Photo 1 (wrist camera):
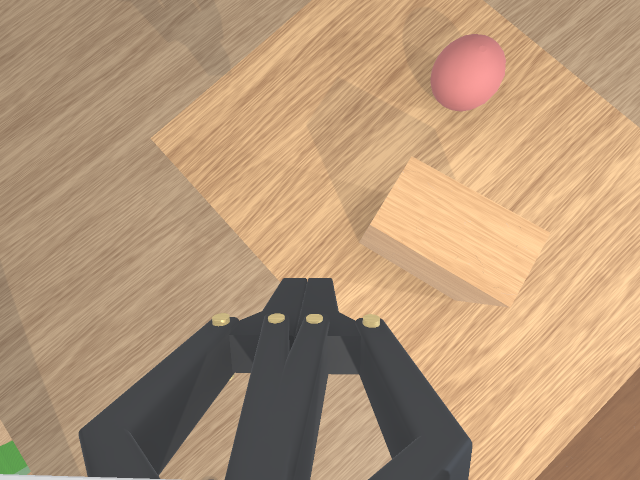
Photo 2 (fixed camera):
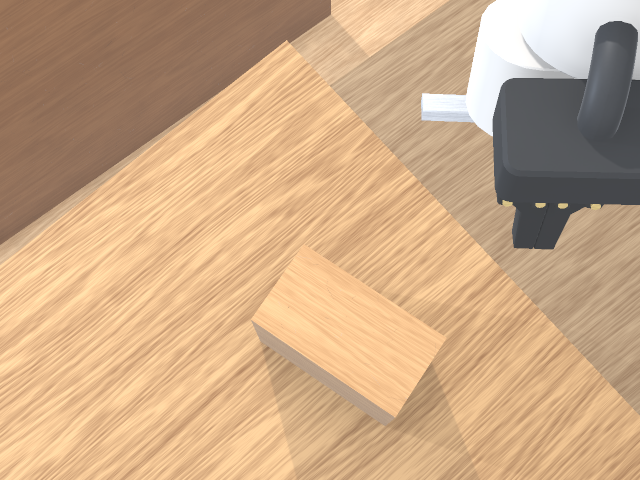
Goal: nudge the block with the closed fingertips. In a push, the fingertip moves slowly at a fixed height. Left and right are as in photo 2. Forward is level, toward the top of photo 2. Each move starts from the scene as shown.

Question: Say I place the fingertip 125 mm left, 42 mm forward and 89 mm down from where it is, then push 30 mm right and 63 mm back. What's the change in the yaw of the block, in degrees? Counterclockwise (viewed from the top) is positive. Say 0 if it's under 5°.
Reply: 0

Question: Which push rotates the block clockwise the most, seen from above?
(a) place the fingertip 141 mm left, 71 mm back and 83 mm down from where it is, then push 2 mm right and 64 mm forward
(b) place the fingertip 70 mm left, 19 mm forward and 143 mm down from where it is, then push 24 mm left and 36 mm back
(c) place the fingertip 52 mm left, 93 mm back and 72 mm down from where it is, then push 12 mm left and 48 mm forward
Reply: (a)

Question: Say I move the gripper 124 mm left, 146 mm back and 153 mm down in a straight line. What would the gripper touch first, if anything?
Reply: The block

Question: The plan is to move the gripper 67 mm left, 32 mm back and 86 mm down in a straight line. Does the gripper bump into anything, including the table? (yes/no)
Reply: yes
